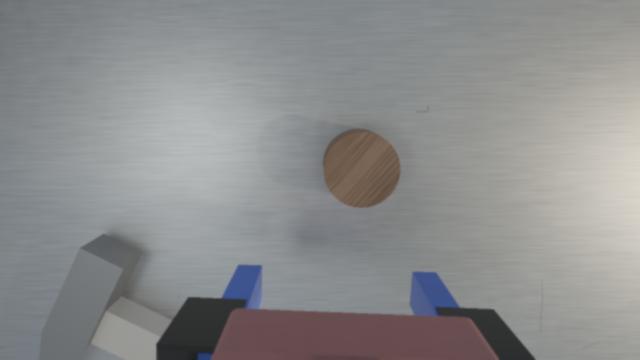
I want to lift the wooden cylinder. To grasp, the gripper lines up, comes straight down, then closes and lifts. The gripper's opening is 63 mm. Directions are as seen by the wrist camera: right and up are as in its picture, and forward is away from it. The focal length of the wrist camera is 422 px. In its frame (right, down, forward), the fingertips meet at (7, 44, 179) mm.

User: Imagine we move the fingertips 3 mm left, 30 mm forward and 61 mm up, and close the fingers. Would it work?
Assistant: No.

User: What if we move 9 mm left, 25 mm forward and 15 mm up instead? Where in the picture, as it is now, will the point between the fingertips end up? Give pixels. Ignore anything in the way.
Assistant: (316, 239)

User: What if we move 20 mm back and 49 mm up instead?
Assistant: (338, 168)

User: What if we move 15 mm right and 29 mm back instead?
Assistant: (382, 304)
